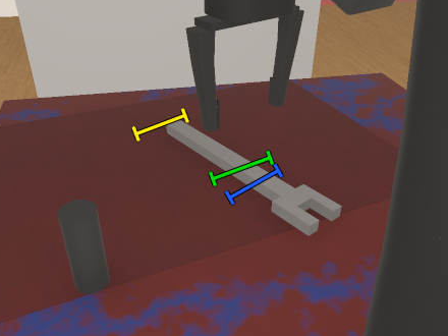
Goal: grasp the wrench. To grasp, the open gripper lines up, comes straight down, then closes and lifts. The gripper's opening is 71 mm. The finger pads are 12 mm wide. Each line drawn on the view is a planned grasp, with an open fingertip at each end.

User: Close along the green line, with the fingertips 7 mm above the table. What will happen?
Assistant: It's held firmly, and lifts cleanly.
